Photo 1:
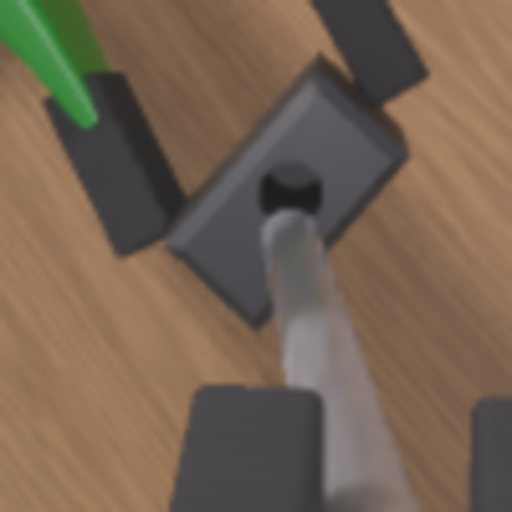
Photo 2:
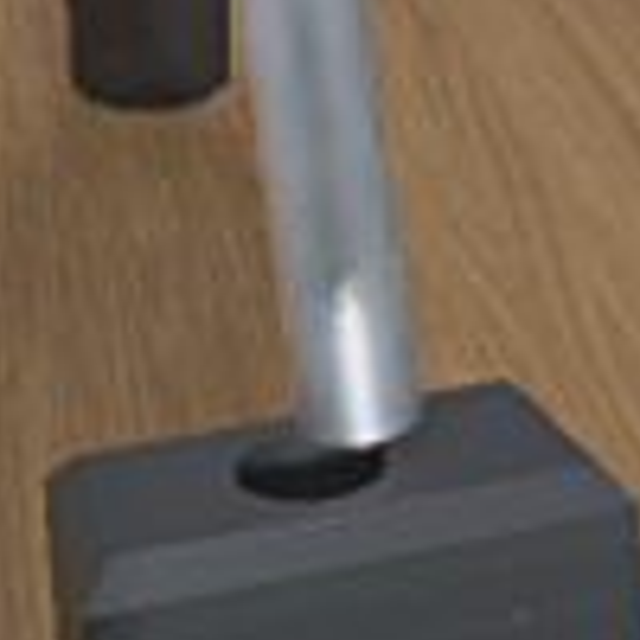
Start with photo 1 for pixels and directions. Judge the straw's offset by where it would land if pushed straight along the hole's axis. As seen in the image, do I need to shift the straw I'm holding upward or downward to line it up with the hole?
upward

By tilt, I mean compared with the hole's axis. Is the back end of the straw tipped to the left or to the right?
right

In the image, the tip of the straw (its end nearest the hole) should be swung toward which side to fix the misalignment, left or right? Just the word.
right

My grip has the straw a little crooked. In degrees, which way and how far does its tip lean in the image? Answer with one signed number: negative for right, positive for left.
6°
